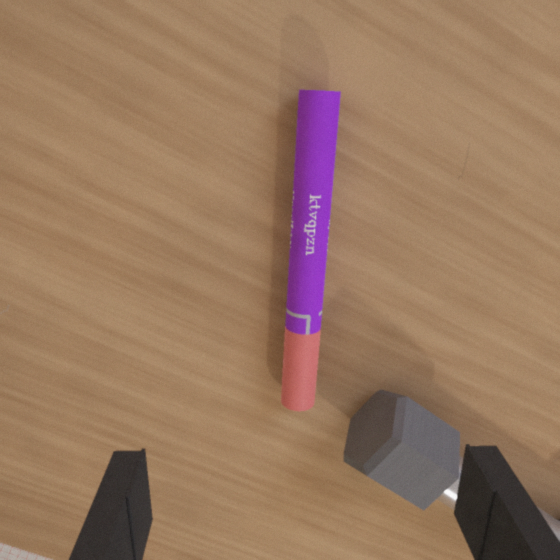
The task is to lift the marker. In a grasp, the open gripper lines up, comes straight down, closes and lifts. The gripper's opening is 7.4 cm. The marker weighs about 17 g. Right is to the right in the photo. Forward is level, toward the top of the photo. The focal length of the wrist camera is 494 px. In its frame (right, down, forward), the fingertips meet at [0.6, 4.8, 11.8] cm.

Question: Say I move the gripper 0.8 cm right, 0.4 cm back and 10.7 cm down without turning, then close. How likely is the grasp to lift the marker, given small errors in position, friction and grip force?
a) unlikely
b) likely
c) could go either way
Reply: c

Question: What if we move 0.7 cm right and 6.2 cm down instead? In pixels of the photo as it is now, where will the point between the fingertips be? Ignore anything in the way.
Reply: [312, 352]

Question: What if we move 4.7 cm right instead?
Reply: [500, 477]

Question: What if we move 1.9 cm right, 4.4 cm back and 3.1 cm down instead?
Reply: [353, 516]

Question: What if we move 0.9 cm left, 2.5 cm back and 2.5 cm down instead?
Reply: [269, 487]

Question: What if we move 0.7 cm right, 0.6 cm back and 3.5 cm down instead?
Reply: [319, 414]

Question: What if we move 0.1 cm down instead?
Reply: [305, 479]
